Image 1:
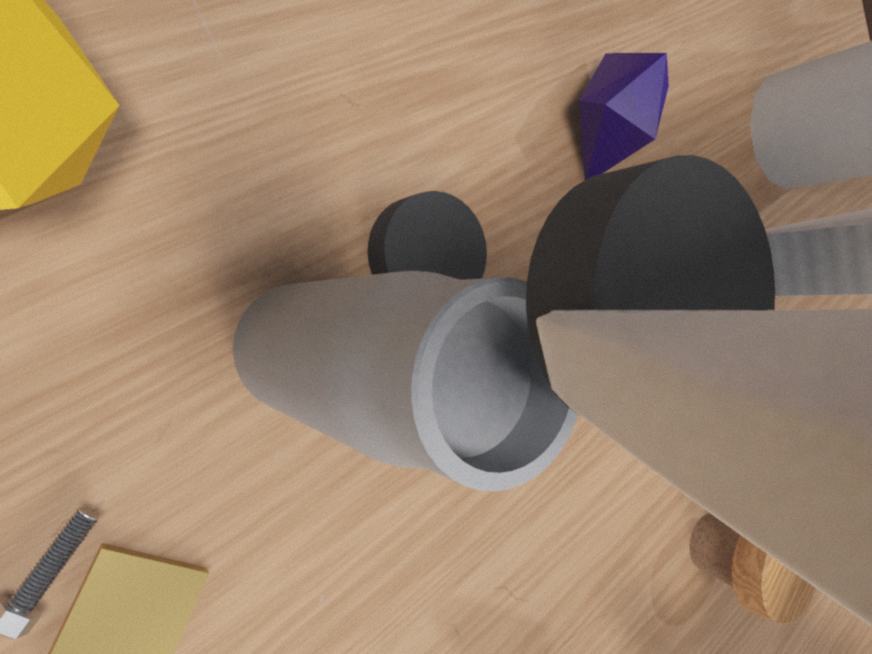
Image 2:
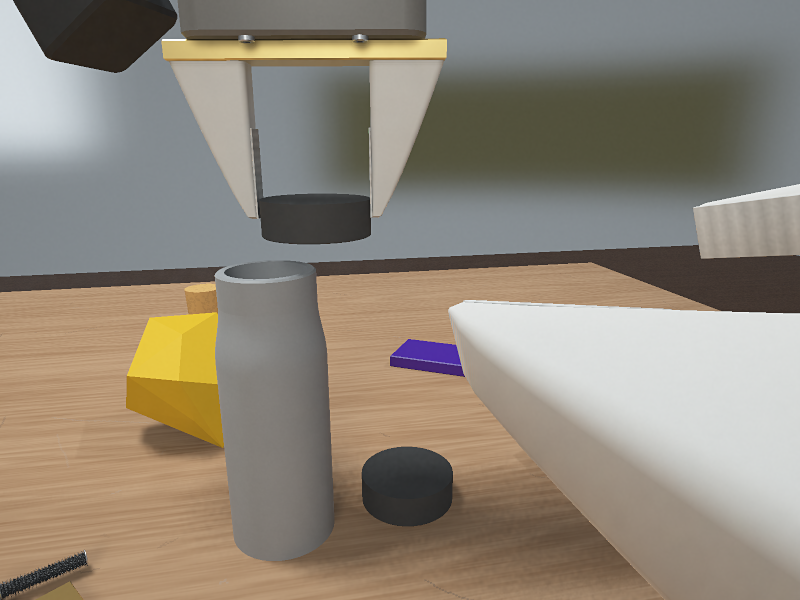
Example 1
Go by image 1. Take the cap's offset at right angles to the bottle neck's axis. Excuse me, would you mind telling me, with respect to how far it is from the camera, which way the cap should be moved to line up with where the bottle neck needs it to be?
Nearer the camera
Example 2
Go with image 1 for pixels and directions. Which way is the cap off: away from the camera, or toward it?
away
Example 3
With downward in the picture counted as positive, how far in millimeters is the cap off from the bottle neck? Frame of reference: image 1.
-14.2 mm
